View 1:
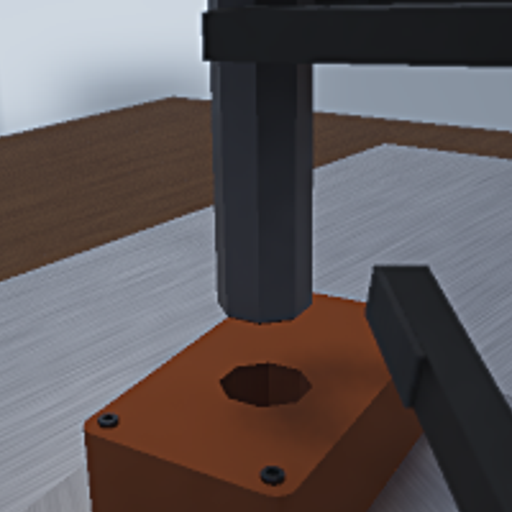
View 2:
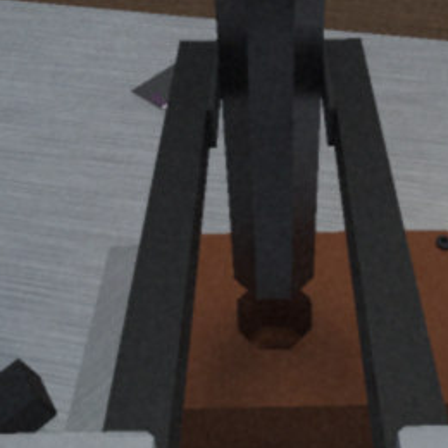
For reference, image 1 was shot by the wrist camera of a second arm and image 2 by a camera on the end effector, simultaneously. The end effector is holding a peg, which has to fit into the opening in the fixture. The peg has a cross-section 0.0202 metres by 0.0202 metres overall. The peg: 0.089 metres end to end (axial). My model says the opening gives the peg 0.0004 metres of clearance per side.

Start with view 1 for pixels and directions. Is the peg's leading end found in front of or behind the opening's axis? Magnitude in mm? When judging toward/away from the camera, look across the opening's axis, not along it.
behind, 0.1 mm
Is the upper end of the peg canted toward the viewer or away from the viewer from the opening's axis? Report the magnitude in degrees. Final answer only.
0°
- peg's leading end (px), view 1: (263, 306)
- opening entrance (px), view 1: (265, 383)
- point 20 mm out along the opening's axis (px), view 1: (264, 308)
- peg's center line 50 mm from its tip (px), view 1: (261, 92)
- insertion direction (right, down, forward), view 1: [0.07, 0.94, 0.35]
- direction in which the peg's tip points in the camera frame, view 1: [0.07, 0.93, 0.35]
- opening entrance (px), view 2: (274, 313)
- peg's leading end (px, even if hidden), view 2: (273, 265)
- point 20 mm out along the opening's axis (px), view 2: (273, 267)
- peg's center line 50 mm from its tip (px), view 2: (271, 118)
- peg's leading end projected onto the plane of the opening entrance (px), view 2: (274, 312)
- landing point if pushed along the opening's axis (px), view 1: (264, 383)
